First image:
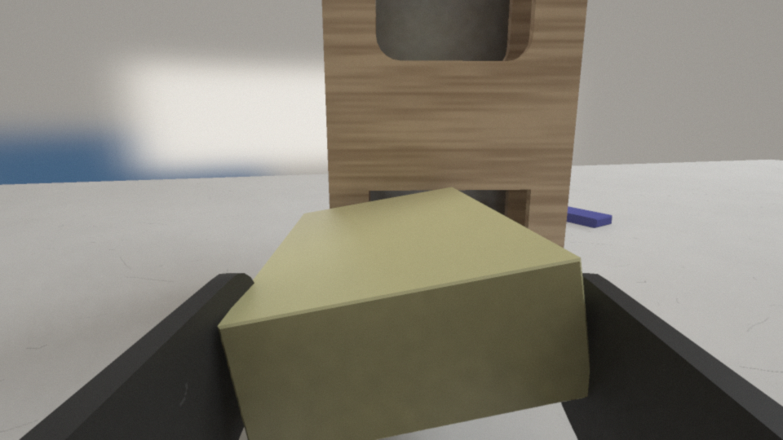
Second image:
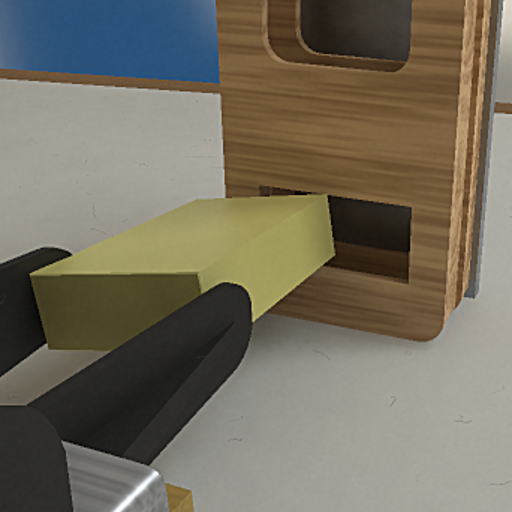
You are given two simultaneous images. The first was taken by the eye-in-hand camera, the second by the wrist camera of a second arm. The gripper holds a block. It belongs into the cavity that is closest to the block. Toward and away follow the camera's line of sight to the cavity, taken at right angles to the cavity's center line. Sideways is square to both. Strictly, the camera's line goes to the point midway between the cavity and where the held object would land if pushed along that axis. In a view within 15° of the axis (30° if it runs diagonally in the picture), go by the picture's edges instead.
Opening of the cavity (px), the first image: (449, 229)
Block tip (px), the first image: (384, 230)
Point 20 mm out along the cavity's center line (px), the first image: (461, 249)
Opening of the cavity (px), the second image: (333, 234)
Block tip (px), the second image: (265, 226)
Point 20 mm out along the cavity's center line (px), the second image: (305, 256)
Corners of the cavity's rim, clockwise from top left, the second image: (259, 185), (411, 207), (408, 284), (261, 259)
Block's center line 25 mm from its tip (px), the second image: (226, 249)
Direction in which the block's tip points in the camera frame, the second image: [0.27, -0.33, 0.91]
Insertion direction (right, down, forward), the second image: [0.30, -0.37, 0.88]
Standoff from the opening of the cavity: 5.3 mm
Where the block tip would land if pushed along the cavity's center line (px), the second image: (273, 221)
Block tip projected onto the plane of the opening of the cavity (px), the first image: (383, 226)

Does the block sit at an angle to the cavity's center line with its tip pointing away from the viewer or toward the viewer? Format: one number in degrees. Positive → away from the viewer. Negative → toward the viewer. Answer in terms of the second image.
+3.7

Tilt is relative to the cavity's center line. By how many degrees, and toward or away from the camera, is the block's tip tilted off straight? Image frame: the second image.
3.7 degrees, away from the camera.

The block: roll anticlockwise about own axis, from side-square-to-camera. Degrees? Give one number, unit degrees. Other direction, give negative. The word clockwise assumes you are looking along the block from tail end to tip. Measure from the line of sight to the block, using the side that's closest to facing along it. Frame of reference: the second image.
-25.8

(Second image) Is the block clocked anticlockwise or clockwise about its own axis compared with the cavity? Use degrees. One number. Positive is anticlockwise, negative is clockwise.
+9.4

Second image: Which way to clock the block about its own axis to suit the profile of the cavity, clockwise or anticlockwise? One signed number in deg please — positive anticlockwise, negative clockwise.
-9.4

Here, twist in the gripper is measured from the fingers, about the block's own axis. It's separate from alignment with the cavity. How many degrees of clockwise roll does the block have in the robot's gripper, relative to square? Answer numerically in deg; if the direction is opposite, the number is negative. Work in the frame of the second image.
-9.6

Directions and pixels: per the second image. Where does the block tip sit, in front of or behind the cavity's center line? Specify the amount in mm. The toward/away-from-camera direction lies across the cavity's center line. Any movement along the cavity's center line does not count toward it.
14.6 mm behind

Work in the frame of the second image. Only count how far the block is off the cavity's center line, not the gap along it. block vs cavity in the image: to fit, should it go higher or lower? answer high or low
low

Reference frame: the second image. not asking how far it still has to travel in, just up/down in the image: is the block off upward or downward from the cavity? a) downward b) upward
b

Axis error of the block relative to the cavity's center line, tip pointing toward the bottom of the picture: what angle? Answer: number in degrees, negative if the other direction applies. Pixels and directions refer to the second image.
+1.0
